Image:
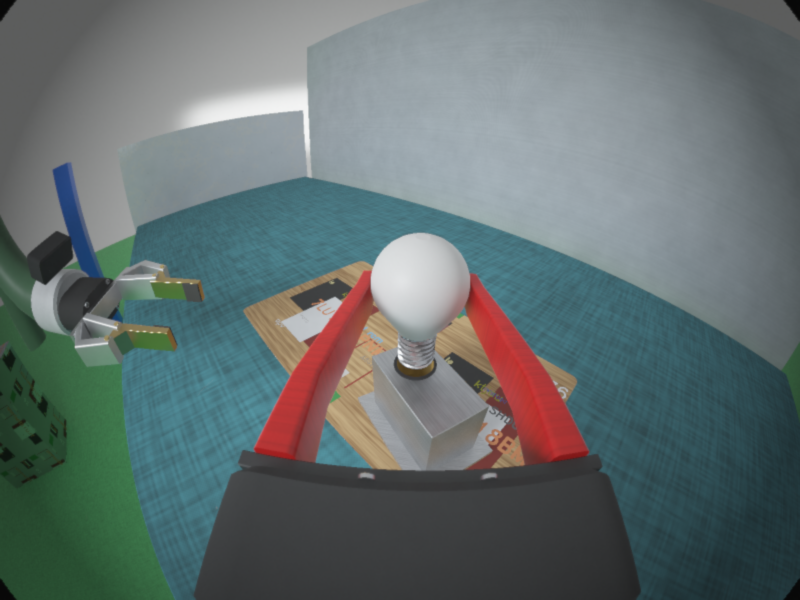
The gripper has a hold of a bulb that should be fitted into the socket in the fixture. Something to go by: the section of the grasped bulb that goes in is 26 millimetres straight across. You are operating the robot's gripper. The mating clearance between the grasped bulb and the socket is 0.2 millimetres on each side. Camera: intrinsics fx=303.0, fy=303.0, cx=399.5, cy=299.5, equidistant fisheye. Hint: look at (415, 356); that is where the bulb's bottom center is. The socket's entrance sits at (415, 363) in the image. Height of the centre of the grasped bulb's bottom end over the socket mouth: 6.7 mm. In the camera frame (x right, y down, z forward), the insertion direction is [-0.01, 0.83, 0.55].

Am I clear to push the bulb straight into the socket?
Yes. It's lined up and straight, so slide it straight in.
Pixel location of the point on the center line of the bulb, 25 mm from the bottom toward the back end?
(417, 329)
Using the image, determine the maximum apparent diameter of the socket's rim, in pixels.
37
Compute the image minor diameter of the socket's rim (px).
26
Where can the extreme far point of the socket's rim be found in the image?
(416, 350)
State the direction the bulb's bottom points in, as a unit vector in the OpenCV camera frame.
[-0.02, 0.83, 0.55]
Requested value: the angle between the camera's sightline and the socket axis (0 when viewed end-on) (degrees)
45
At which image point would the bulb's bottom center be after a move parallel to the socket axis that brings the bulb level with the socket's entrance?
(415, 363)
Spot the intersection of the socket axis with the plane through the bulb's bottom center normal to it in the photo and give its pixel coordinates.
(415, 356)
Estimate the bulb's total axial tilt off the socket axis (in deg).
0
